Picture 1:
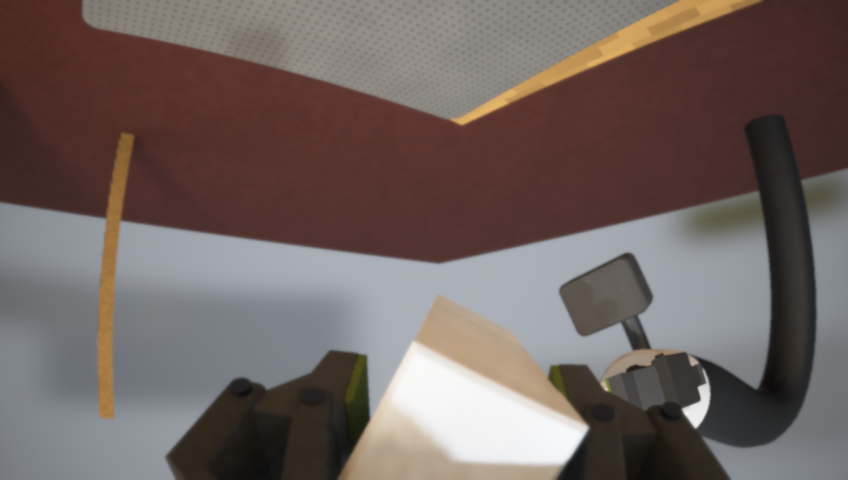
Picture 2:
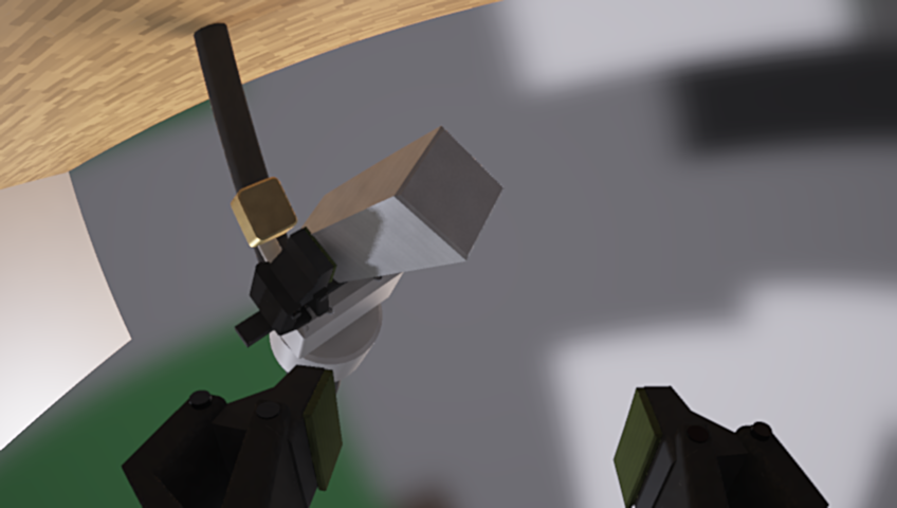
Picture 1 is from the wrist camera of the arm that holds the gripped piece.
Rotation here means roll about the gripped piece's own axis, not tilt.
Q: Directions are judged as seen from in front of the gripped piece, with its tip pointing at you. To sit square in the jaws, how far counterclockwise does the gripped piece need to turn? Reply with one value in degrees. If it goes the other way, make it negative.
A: -24
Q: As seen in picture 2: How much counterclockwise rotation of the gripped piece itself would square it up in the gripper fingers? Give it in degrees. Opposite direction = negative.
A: -24
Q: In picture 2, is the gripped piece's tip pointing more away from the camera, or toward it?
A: Toward
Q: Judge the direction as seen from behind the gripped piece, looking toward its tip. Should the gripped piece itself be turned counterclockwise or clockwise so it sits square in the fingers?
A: Counterclockwise
